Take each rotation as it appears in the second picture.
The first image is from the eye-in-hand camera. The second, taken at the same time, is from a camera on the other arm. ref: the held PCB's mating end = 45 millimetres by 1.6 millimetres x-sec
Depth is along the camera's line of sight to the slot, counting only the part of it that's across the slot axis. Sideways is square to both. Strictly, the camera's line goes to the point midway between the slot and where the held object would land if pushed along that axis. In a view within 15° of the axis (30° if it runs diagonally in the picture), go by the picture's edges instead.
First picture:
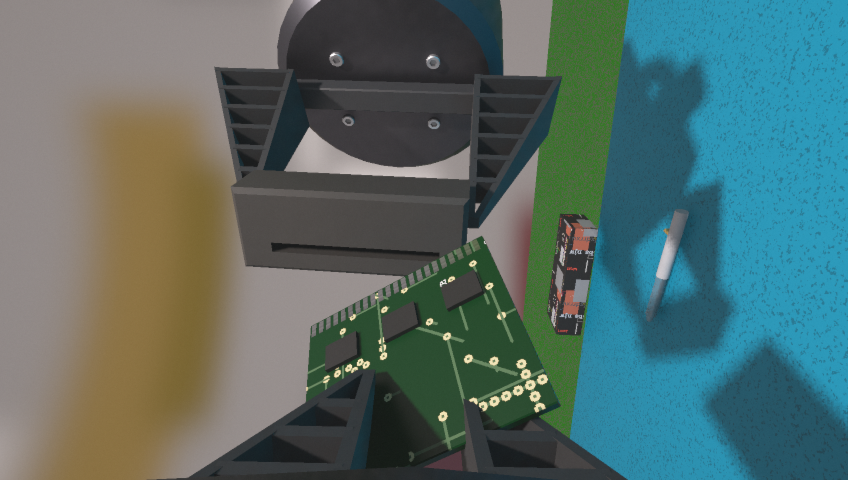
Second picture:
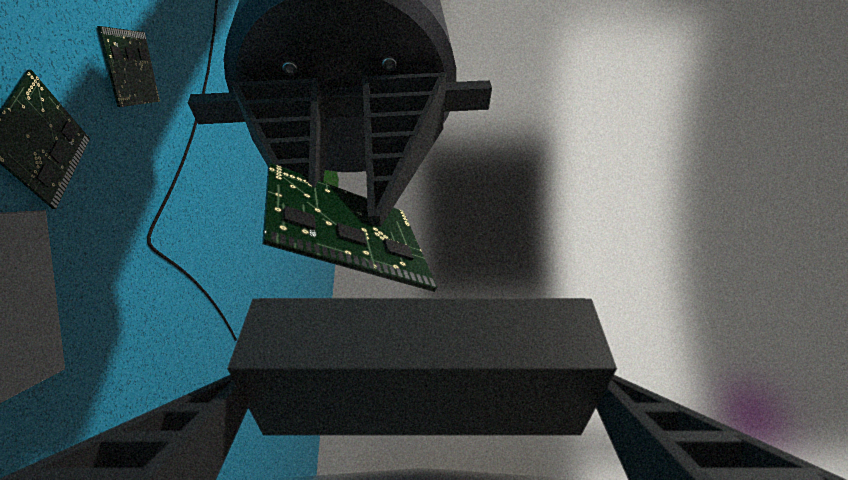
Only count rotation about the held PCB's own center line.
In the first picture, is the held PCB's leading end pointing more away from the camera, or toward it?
away
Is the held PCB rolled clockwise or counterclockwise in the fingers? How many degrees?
clockwise, 30 degrees
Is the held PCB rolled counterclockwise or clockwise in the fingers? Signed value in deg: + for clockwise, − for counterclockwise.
30
